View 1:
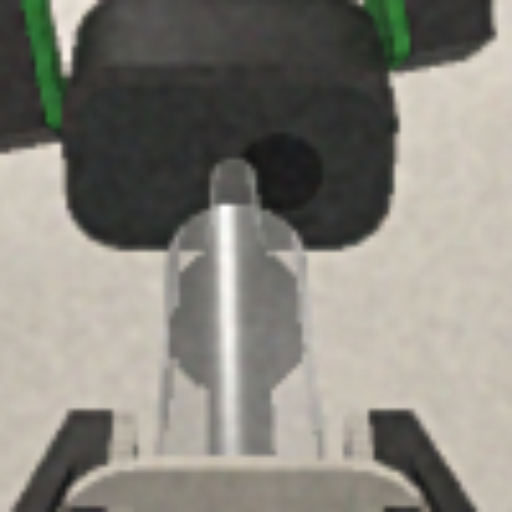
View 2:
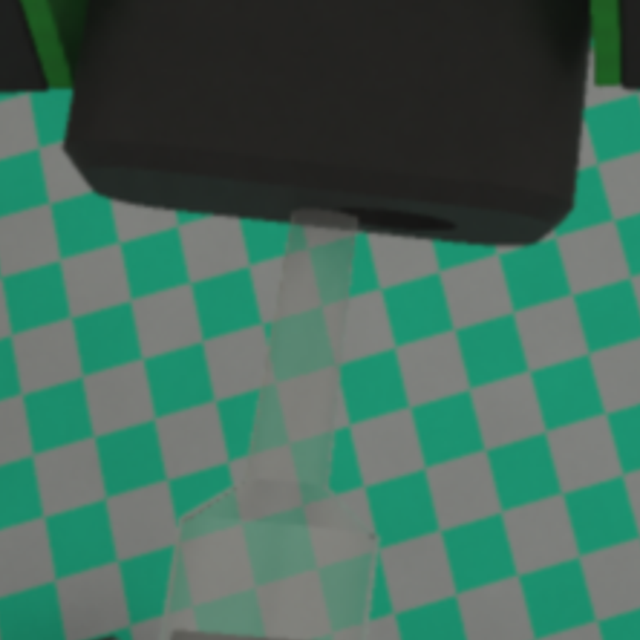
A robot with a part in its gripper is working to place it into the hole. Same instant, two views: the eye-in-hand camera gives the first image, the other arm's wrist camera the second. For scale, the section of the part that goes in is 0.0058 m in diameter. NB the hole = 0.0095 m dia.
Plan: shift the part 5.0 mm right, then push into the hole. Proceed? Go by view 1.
No. Swing the part's rear end 3.2° away from the camera, pivoting on its tip. Then make that move, and slide it straight in.
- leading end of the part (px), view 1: (233, 178)
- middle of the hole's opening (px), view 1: (279, 174)
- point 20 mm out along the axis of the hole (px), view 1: (287, 265)
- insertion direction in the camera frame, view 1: [0.00, -0.62, 0.78]
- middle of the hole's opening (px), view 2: (393, 219)
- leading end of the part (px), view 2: (324, 216)
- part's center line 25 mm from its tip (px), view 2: (273, 570)
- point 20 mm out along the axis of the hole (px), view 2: (357, 499)
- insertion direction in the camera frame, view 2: [0.09, -0.95, 0.28]
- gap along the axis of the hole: 0.3 mm
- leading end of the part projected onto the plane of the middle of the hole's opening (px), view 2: (325, 212)
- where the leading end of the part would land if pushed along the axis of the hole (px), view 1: (233, 177)
